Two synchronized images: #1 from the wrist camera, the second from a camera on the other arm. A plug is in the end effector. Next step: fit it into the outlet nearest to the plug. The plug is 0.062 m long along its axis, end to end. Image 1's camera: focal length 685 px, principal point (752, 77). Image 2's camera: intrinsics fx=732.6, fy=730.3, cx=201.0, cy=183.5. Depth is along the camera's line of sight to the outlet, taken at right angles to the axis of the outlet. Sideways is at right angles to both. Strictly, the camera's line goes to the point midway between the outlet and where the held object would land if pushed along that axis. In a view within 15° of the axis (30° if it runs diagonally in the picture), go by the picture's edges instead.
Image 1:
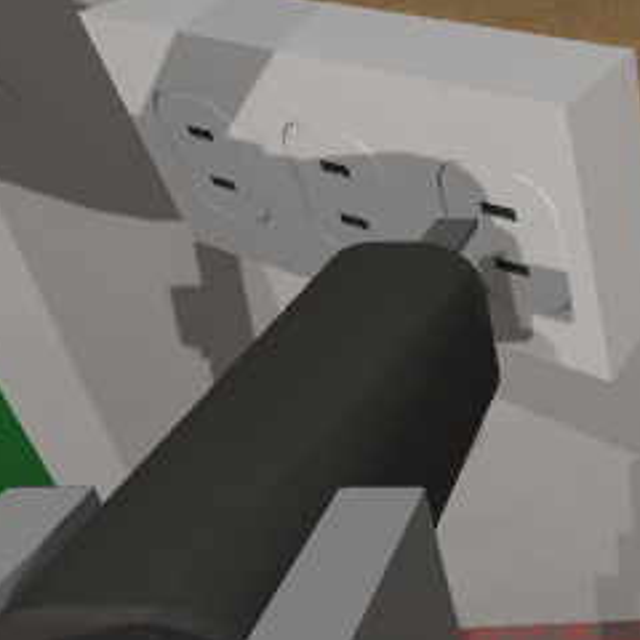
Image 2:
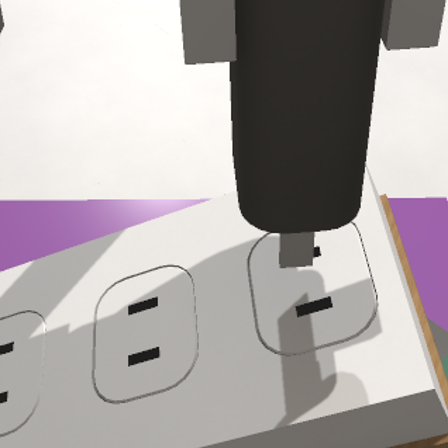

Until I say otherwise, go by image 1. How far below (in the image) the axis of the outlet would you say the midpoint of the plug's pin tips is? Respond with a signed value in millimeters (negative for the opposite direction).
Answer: -2.9
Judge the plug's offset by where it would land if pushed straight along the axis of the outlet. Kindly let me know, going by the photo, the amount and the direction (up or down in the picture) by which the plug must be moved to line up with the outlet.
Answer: Down, 2.9 mm
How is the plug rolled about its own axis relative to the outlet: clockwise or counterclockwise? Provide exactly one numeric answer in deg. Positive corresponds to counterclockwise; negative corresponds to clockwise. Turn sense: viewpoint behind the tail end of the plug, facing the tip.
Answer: 0
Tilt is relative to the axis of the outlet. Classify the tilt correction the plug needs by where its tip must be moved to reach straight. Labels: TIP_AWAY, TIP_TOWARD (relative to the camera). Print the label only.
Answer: TIP_TOWARD
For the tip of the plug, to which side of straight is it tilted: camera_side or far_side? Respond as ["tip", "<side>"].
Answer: ["tip", "far_side"]
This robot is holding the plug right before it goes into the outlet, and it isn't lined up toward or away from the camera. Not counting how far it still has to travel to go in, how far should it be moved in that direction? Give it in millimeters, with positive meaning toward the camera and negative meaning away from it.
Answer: -2.8 mm
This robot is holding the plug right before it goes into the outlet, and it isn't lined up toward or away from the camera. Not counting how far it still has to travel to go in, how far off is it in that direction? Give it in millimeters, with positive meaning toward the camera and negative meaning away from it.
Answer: +2.8 mm
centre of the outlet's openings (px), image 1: (505, 240)
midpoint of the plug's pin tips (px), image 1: (464, 254)
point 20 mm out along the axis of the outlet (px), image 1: (418, 323)
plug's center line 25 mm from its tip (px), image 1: (388, 372)
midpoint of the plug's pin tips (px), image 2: (291, 242)
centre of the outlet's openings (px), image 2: (308, 280)
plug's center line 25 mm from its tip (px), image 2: (294, 144)
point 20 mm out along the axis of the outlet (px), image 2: (276, 226)
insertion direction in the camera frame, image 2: [0.40, 0.60, 0.69]
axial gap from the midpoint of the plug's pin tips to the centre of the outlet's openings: 8.7 mm
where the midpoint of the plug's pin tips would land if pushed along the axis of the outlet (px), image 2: (304, 264)
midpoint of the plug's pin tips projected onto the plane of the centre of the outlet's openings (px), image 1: (500, 221)
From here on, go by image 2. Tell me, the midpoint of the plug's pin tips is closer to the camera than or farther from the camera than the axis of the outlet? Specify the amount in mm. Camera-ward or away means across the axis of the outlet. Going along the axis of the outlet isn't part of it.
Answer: 4.0 mm farther
